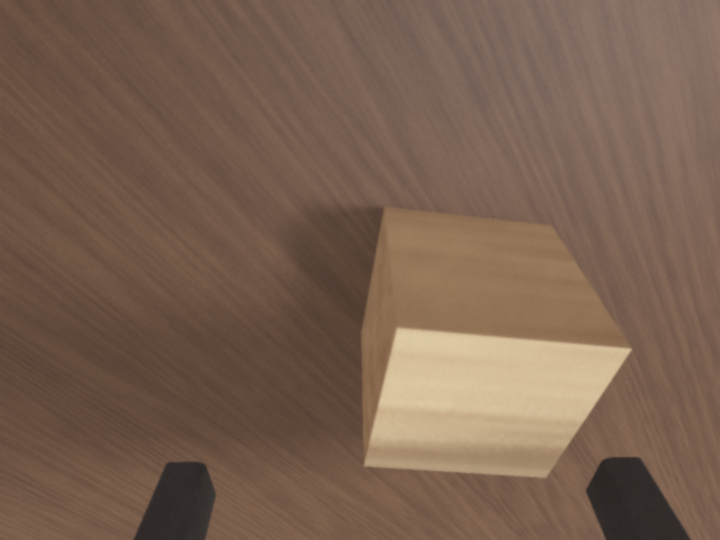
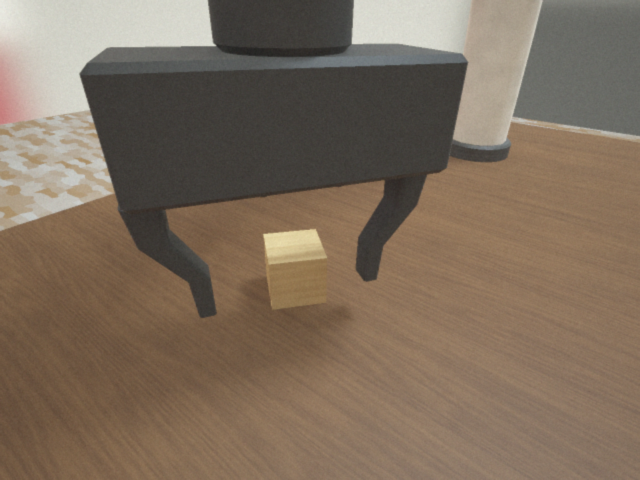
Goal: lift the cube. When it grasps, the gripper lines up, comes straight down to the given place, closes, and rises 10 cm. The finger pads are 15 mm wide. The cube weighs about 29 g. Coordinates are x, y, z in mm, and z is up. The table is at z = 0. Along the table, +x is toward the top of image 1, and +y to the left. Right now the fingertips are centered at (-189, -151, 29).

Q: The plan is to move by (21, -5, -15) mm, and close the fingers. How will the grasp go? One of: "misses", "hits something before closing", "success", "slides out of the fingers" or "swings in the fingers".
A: success
